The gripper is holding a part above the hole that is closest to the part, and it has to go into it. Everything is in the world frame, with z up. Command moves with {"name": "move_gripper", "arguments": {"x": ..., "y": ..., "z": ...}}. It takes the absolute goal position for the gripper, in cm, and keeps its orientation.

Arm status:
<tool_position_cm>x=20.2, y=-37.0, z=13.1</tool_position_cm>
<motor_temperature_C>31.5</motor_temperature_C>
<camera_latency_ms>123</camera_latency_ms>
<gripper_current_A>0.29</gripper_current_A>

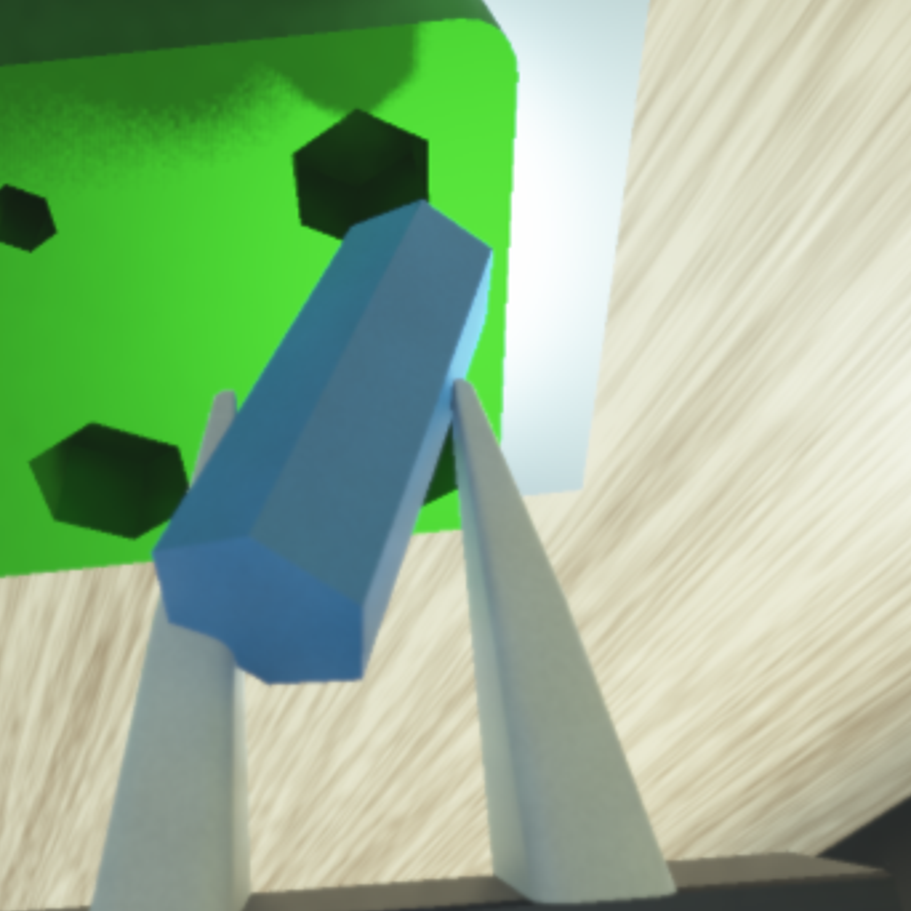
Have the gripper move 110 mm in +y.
{"name": "move_gripper", "arguments": {"x": 20.2, "y": -26.0, "z": 13.1}}
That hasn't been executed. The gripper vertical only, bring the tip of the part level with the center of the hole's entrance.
{"name": "move_gripper", "arguments": {"x": 20.2, "y": -37.0, "z": 9.2}}
